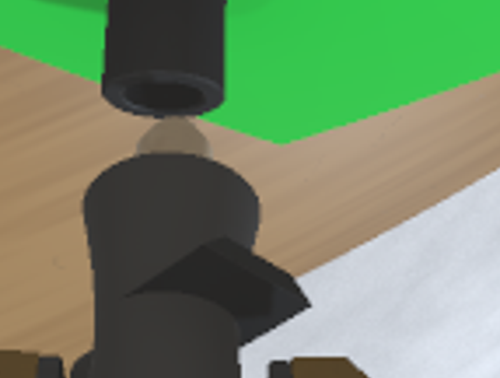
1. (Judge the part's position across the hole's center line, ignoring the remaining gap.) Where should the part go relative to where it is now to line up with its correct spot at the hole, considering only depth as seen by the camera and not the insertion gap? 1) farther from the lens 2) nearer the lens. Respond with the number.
1

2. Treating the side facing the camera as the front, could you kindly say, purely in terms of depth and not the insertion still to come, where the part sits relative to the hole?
In front of it

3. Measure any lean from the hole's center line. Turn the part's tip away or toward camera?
toward

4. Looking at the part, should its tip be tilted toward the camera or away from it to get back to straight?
toward

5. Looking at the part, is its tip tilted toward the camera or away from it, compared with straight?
away

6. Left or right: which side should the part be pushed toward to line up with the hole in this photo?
left
